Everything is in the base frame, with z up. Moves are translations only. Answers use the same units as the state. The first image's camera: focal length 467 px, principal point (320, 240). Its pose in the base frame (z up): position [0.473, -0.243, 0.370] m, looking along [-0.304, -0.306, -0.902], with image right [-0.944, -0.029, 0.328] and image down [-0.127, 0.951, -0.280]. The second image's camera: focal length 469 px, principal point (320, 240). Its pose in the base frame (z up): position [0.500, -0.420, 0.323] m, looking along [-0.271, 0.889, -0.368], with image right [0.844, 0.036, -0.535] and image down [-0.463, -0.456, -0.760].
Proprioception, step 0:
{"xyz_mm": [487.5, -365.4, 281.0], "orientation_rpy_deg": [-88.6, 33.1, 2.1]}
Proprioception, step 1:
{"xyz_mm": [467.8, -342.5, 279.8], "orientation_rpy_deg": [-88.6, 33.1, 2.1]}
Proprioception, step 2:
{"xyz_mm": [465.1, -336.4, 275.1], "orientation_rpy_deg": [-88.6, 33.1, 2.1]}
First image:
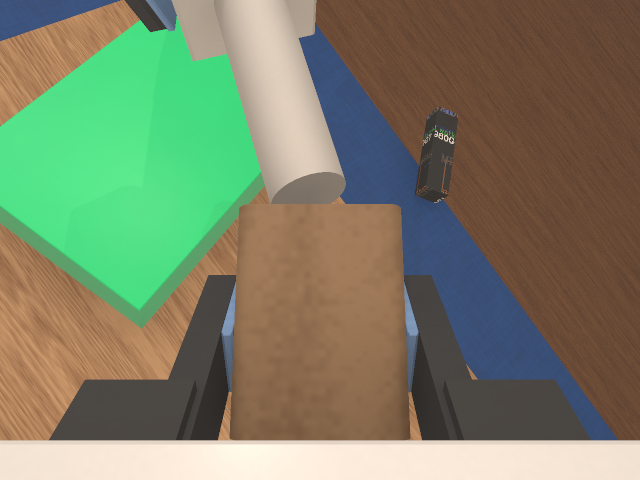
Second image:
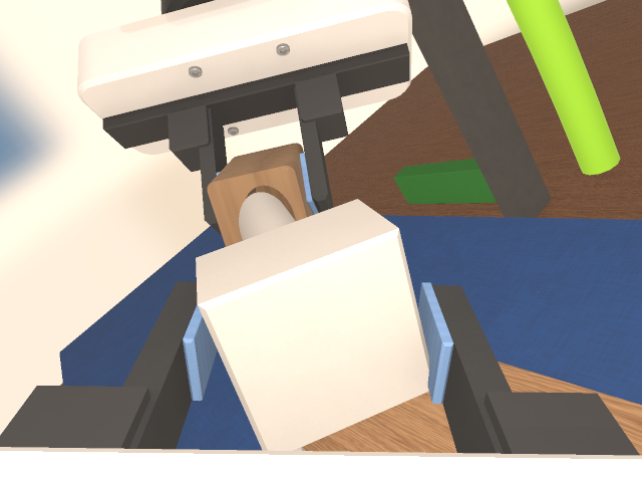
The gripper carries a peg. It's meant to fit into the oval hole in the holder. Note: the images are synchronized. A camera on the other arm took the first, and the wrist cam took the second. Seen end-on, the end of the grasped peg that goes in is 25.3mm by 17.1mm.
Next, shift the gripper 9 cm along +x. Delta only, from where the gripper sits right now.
[90.0, 0.0, 0.0]
